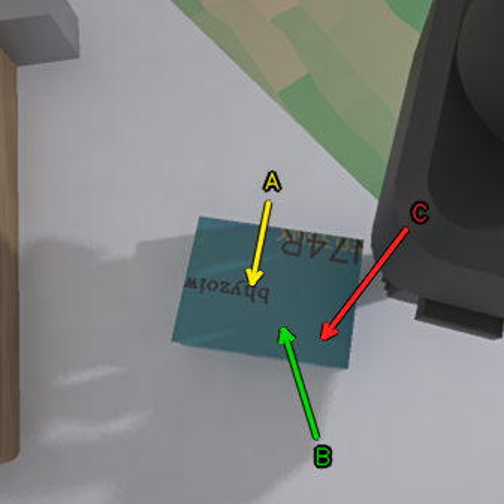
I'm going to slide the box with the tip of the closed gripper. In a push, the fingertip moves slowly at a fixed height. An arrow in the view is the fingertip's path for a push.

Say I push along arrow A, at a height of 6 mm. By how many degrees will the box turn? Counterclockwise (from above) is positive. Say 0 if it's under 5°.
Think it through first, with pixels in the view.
The push goes from [268, 202] to [252, 283].
In the view, it goes mostly down.
The center of mass is at [271, 293].
The push's line passes left of the center of mass.
Pushing down, left of the center of mass, turns it counterclockwise.
Answer: 12
